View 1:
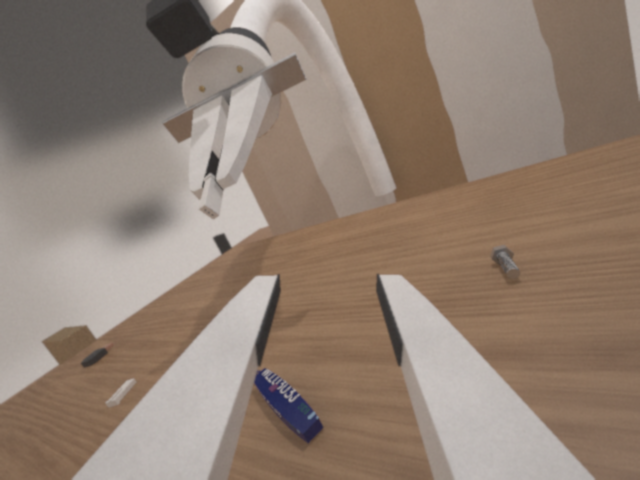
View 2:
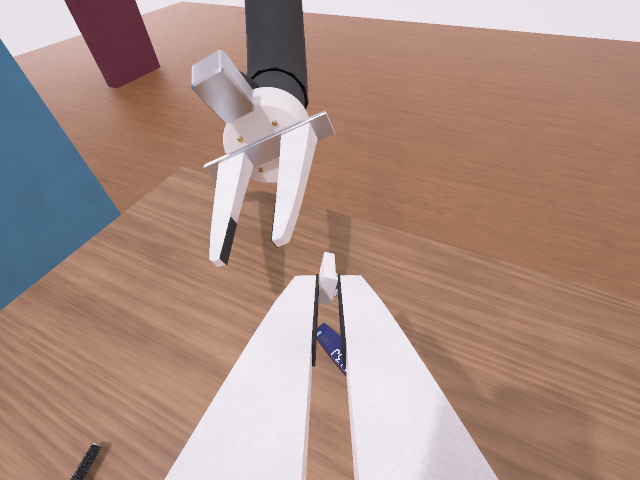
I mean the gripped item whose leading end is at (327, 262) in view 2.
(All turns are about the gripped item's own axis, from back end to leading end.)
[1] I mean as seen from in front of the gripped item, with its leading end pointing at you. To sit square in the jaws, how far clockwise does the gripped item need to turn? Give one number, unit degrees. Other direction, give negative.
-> +14
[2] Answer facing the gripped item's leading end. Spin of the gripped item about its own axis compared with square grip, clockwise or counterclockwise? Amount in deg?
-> counterclockwise, 14°
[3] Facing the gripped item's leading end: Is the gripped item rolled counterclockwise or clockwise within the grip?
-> counterclockwise
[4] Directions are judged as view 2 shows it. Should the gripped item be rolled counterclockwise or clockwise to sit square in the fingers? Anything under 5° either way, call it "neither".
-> counterclockwise
